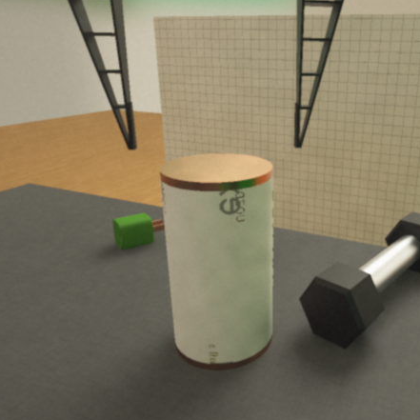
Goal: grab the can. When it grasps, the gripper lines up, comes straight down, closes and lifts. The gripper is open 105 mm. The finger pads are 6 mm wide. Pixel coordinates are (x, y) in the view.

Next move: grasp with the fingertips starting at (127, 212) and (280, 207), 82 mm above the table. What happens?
It slips out as the fingers close.
